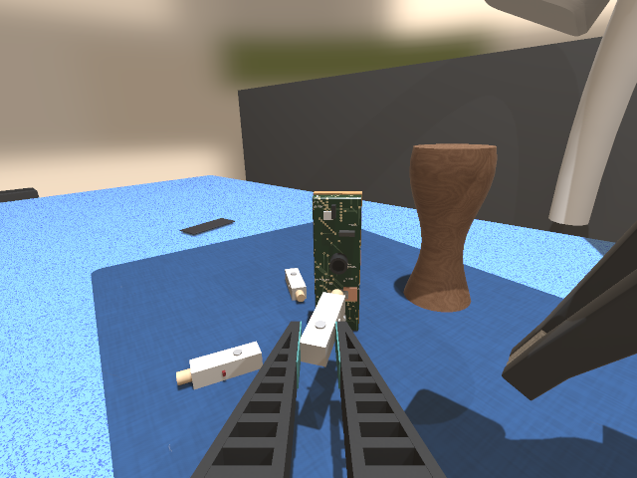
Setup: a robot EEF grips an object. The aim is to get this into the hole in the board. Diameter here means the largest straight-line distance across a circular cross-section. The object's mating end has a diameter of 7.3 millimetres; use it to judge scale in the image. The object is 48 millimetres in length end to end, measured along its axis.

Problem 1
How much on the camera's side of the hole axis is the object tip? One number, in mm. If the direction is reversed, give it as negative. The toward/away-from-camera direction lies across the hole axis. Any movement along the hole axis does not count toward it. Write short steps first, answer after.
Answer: Tip at [337, 294], hole at [338, 266]
Gap along the axis ≈ 24.6 mm
Pushed straight in, it lands at [339, 275]
Its miss has a component of 9.1 px away from the camera
Scale that way ≈ 1.42 px/mm
Offset = 9.1 / 1.42 = 6.4 mm
=> -6.4
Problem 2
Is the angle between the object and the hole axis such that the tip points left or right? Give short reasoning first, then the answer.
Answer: Tip at [337, 294]
30 mm back along its center line: [323, 328]
If it were straight, that would be at [334, 324]
The difference has a component of 11.0 px left
At about 2.05 px/mm, that's 11.0 / 2.05 = 5.4 mm
Its rear end leans asin(5.4 / 30) = 10° that way, so its tip points right
=> right
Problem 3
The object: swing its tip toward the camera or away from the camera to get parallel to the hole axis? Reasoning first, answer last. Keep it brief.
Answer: Tip at [337, 294]
30 mm back along its center line: [323, 328]
If it were straight, that would be at [334, 324]
The difference has a component of 5.8 px away from the camera
At about 1.74 px/mm, that's 5.8 / 1.74 = 3.3 mm
Its rear end leans asin(3.3 / 30) = 6° that way, so its tip points toward the camera
=> away
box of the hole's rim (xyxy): [332, 260, 344, 272]
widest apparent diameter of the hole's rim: 13 px
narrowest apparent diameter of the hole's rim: 12 px
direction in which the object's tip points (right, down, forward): [0.29, -0.41, 0.87]
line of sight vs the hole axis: 24 degrees
